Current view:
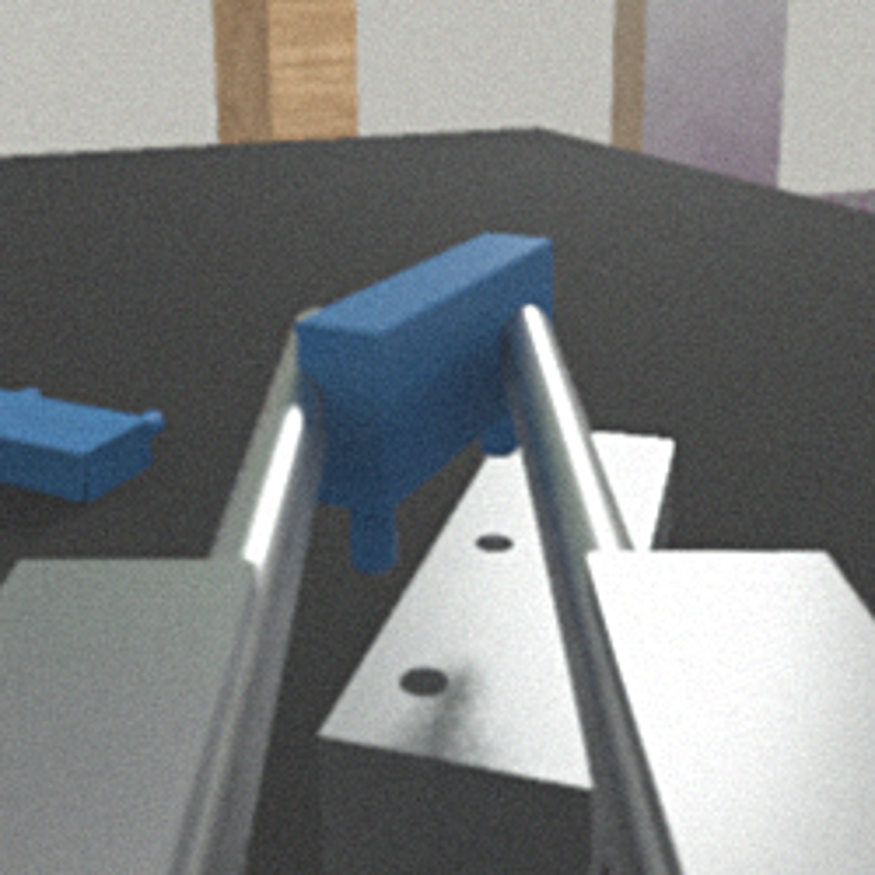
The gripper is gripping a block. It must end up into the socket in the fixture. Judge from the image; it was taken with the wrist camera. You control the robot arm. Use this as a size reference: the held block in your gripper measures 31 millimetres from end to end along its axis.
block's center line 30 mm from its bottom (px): (441,279)
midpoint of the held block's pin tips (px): (443,503)
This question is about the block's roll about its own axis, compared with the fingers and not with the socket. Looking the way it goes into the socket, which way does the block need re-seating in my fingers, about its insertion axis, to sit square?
Counterclockwise
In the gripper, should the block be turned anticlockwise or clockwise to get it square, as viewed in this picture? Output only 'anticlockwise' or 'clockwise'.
anticlockwise
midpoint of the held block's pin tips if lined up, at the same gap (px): (462,491)
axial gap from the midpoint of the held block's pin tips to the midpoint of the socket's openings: 16 mm
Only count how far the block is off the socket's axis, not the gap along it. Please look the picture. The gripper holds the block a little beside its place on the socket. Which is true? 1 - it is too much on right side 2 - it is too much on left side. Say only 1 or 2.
2
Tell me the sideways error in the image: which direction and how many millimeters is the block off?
Left, 3 mm
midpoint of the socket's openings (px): (463,604)
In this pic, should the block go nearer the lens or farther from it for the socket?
Farther
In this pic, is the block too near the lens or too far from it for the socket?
Too near
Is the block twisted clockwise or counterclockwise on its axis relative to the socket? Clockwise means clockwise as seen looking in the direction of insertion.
clockwise
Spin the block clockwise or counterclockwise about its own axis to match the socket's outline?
counterclockwise
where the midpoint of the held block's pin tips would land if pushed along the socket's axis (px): (444,618)
